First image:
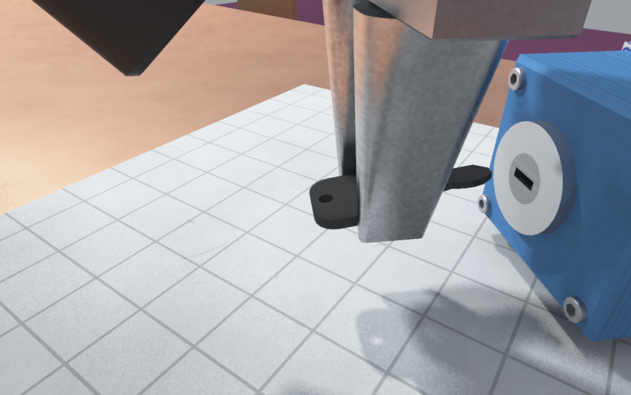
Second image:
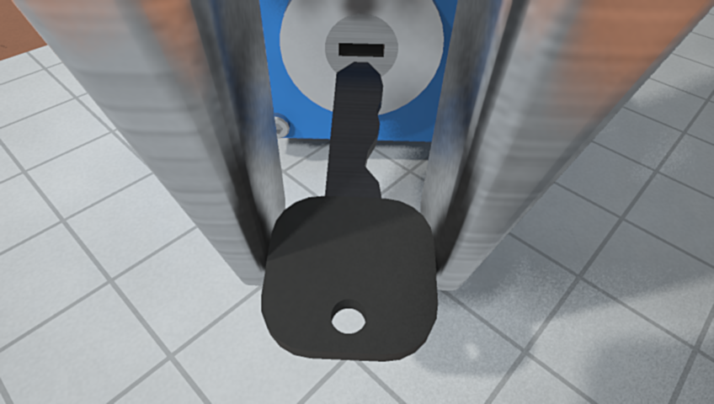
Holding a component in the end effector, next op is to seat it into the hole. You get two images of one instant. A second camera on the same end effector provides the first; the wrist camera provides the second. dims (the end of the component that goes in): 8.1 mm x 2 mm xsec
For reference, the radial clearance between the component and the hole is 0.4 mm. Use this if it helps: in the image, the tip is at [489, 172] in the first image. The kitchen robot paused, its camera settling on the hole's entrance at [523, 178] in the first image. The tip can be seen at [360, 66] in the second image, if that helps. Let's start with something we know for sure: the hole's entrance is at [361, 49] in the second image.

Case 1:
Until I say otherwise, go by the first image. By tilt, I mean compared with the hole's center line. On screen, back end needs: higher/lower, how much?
Higher, 7°
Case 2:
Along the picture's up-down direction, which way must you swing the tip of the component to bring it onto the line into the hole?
Downward
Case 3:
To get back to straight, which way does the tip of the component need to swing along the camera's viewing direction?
Away from the camera
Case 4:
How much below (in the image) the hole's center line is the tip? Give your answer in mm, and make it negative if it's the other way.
-2
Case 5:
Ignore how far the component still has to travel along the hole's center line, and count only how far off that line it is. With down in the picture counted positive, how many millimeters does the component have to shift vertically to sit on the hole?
2 mm
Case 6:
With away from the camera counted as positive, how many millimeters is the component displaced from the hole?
-1 mm
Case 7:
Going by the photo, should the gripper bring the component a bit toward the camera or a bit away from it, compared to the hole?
A bit away from the camera, 1 mm.
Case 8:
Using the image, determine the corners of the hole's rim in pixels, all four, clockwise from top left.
[516, 166], [533, 182], [531, 191], [513, 175]
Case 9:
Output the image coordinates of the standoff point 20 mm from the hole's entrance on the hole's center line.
[454, 183]
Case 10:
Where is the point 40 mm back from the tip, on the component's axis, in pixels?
[344, 199]
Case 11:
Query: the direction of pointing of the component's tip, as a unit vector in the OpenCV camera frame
[0.98, -0.18, 0.01]
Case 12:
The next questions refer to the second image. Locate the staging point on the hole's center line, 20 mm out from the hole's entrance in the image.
[360, 112]
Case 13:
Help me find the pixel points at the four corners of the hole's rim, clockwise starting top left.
[338, 42], [384, 43], [383, 57], [338, 55]
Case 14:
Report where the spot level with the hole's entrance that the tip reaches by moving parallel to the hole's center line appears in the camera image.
[361, 37]
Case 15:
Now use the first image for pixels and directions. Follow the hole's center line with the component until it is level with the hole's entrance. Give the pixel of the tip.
[525, 170]
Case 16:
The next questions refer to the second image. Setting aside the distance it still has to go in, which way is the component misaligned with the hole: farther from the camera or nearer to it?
Nearer
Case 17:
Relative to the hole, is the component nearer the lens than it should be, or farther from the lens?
Nearer
